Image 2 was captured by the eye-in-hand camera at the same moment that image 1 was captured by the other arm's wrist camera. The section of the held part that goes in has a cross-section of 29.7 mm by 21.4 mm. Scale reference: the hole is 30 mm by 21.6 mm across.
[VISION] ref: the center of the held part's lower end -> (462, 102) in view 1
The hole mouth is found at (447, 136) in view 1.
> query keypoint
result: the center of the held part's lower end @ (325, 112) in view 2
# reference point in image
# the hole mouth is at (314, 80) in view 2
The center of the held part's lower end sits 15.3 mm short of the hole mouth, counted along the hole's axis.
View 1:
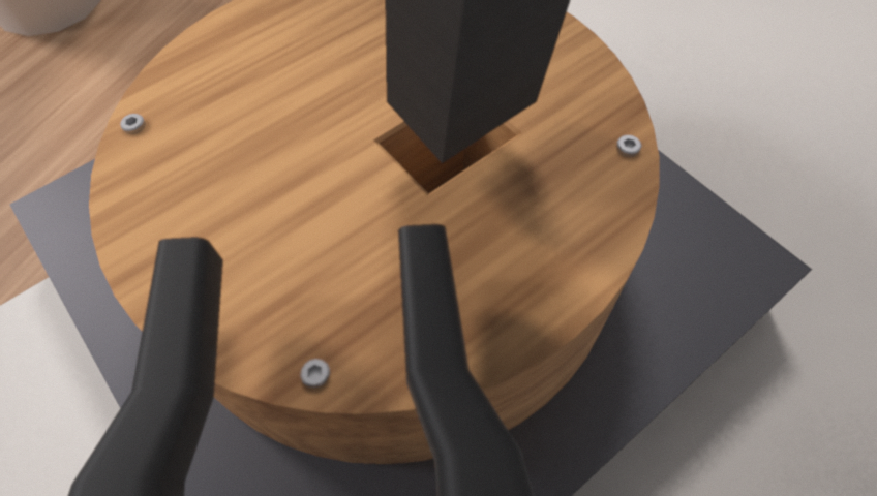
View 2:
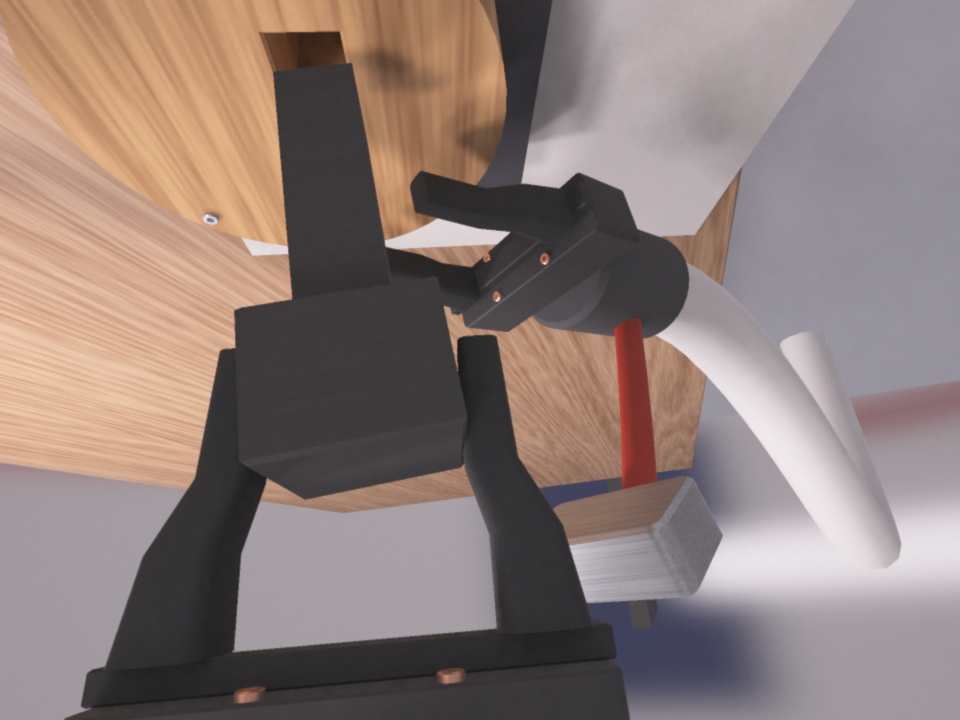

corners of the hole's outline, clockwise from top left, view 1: (377, 140), (464, 87), (517, 132), (428, 191)
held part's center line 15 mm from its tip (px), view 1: (469, 59)
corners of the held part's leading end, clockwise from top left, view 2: (272, 71), (351, 62), (368, 145), (302, 154)
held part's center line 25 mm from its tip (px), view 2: (333, 176)
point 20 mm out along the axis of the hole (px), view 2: (311, 128)
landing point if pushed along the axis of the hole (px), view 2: (326, 76)
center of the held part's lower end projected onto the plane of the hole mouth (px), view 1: (461, 143)

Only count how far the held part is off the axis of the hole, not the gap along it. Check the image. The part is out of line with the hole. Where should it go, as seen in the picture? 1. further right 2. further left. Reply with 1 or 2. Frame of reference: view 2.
2

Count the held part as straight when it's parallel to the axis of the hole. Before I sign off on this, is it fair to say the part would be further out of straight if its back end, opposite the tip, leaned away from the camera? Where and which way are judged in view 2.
No

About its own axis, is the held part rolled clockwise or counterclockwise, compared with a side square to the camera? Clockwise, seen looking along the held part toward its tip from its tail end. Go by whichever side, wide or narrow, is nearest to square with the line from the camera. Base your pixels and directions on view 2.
counterclockwise

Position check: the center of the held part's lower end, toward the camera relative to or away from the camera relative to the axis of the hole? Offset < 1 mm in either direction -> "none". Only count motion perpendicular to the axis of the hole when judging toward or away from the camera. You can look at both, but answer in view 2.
toward

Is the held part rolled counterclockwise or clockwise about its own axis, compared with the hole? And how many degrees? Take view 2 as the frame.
0°
